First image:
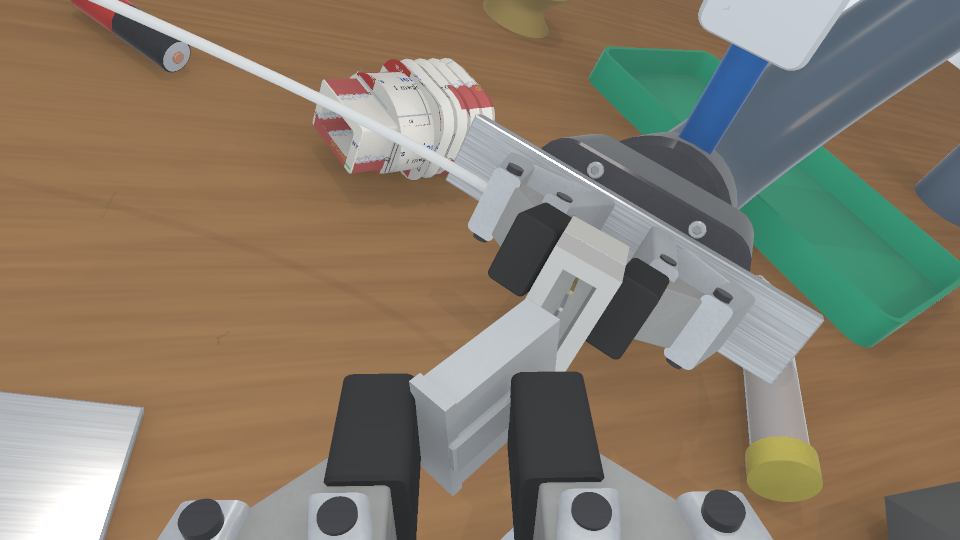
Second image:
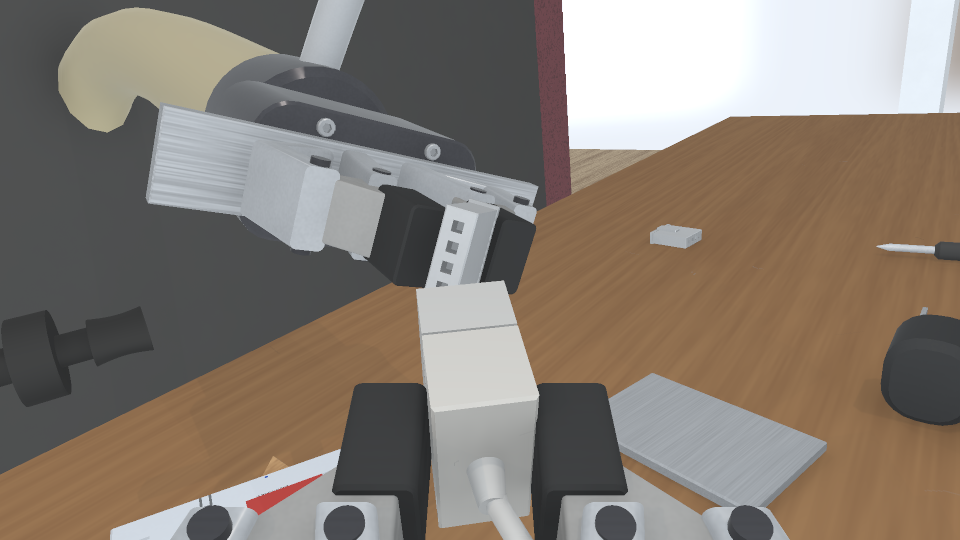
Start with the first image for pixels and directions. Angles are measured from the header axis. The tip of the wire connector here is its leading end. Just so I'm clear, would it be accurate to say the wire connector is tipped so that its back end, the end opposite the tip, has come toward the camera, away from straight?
No
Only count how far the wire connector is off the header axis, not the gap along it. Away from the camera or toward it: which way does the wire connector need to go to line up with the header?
away
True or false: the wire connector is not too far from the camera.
True
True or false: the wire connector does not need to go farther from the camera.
False
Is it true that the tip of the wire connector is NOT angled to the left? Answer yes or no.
yes
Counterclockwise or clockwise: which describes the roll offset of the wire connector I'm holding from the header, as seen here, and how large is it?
Counterclockwise, 15.0°.
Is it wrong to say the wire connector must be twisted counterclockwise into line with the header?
Yes
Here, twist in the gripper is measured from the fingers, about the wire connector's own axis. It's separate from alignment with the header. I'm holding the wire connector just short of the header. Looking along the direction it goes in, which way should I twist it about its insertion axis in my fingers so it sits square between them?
Clockwise
